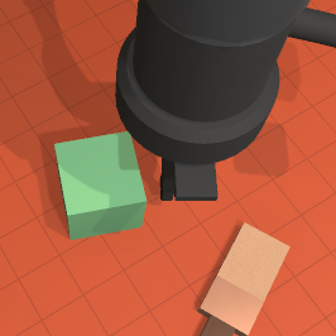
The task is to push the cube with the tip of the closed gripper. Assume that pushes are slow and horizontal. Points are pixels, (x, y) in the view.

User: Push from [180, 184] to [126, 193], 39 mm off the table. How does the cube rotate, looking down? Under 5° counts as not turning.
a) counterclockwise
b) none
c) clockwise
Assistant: c
